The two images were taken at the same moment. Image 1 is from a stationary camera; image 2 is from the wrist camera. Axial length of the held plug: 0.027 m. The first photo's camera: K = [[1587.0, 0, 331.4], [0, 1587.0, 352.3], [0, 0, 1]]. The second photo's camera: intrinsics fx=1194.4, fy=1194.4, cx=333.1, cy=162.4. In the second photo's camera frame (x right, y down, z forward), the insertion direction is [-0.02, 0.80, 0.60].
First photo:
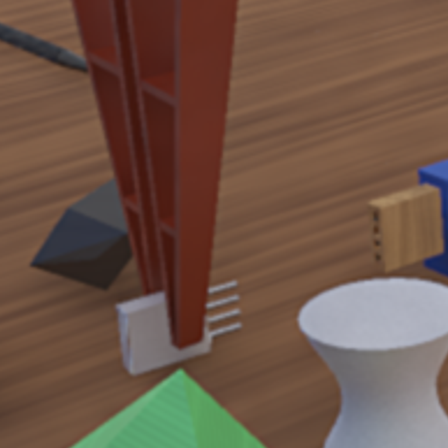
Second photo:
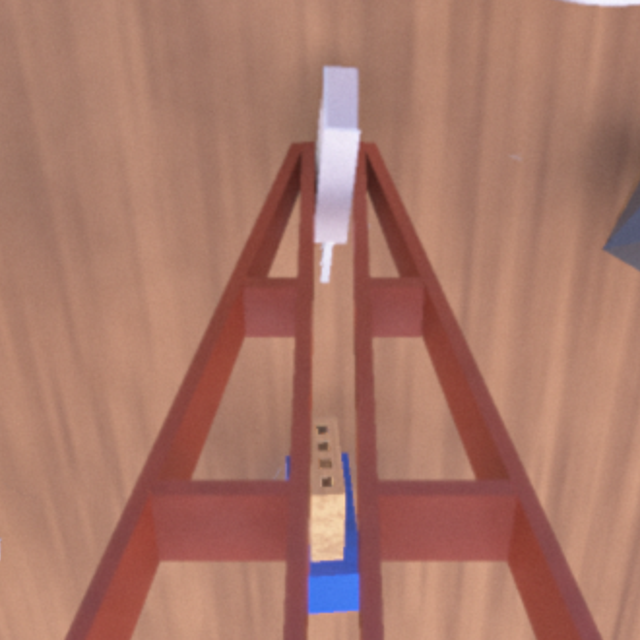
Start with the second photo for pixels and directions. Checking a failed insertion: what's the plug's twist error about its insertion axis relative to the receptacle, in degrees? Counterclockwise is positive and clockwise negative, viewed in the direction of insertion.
-5°
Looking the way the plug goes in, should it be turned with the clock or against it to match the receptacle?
Against it
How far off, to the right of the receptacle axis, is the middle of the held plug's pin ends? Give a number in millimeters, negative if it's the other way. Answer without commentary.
-0.5
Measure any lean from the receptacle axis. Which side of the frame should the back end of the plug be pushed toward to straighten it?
Left
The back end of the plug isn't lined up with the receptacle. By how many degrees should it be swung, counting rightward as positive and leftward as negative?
-4°
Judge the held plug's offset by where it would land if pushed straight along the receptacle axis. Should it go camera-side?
Yes.
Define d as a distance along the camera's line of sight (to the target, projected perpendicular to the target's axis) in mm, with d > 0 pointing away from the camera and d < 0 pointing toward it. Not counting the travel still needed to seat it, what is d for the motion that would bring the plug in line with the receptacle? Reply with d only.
-5.1
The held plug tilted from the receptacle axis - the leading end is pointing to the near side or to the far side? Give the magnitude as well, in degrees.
0 deg
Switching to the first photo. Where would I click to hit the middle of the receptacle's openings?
[376, 237]
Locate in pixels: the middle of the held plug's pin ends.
[238, 305]
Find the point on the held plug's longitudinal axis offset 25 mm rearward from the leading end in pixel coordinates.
[135, 337]
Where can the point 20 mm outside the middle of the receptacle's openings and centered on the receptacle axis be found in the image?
[304, 261]
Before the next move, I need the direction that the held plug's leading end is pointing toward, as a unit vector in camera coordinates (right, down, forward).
[0.86, -0.28, 0.43]
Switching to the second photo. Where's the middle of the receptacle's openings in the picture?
[324, 454]
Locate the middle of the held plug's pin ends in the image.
[324, 255]
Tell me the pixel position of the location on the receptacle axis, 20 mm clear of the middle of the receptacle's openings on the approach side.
[326, 367]
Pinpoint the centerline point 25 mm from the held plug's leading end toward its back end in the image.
[339, 112]
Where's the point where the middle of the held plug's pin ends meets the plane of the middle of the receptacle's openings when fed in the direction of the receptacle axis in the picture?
[322, 429]
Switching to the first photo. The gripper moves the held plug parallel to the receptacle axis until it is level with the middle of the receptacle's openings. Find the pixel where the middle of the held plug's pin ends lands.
[378, 258]
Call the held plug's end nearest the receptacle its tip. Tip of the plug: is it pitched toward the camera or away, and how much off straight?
Toward, 3°
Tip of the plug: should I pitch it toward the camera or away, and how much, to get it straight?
Away, 3°
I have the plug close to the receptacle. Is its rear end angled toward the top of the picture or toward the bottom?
Top
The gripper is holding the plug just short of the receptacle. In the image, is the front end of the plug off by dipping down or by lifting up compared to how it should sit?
down
